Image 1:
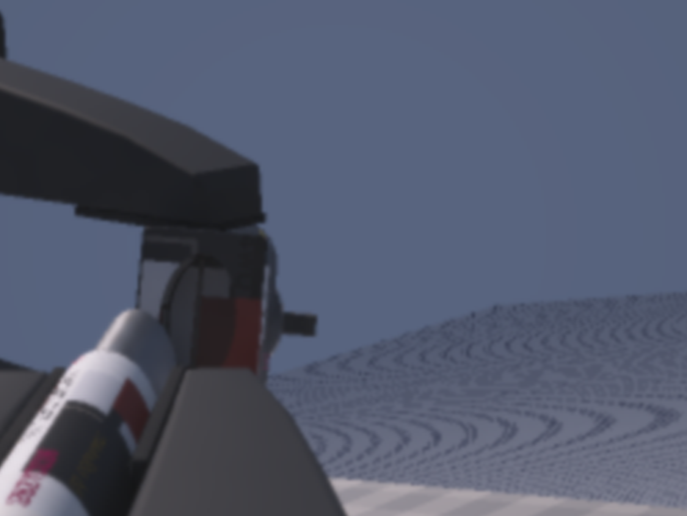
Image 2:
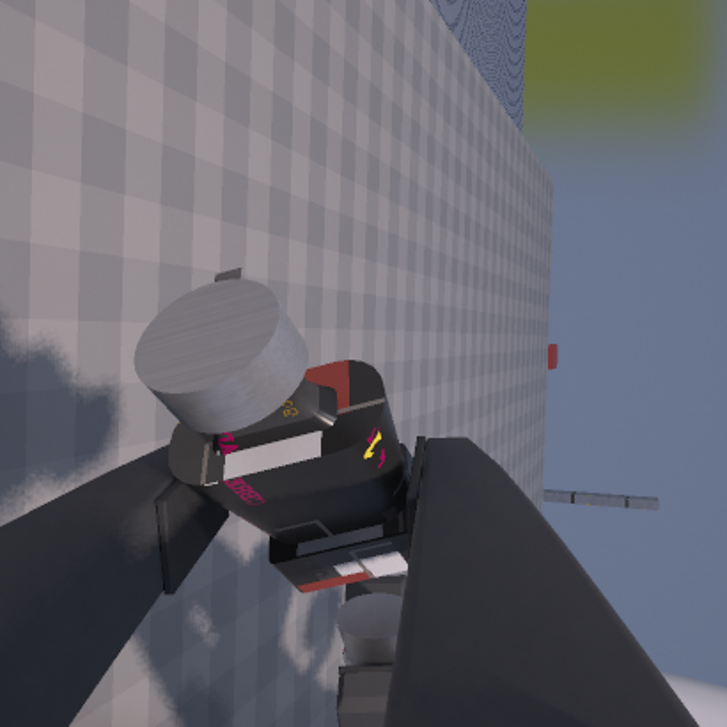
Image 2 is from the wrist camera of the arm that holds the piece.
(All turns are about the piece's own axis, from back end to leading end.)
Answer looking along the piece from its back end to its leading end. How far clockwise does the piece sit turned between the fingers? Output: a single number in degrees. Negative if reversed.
-5

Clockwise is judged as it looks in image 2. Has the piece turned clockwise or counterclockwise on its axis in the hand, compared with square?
Counterclockwise

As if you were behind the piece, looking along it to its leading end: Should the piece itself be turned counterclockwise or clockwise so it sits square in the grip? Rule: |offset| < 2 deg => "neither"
Clockwise

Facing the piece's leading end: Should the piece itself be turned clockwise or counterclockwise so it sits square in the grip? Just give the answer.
Counterclockwise
